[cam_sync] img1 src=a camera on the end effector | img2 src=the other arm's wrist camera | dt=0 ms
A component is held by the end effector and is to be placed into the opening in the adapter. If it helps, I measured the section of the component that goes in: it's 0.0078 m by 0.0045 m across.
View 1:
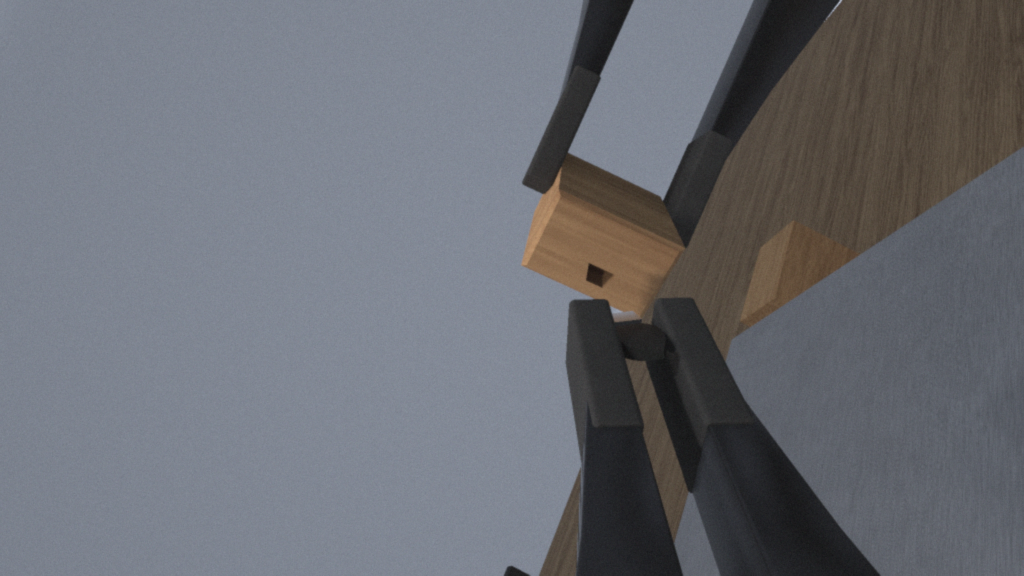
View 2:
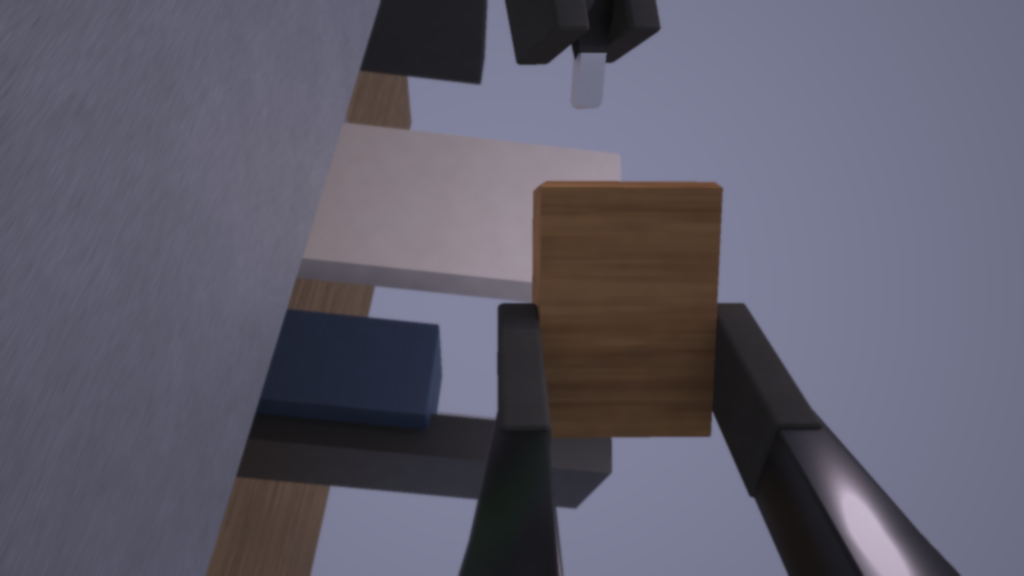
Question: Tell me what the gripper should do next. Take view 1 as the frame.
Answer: Swing the component's back end 8° to the left and 15° further from the camera, pivoting on its tip. Roll it 32° clockwise, as seen from its back end. Shift the component 4 mm to the left and 5 mm nearer to the camera. Then push it straight in.
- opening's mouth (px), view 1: (598, 276)
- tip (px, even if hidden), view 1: (617, 320)
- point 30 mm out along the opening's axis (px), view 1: (601, 323)
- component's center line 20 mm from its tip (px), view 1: (633, 336)
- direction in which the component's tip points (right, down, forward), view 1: [0.00, -0.13, 0.99]
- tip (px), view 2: (583, 107)
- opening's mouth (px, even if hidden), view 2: (608, 185)
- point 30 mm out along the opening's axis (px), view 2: (611, 59)
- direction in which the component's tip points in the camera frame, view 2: [-0.03, 0.91, 0.41]
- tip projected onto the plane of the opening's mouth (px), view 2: (582, 185)
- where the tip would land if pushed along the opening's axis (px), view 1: (614, 291)
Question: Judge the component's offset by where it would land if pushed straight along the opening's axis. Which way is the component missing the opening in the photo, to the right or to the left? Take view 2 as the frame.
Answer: It's missing it to the left.
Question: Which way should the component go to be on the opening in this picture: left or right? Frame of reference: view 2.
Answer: right
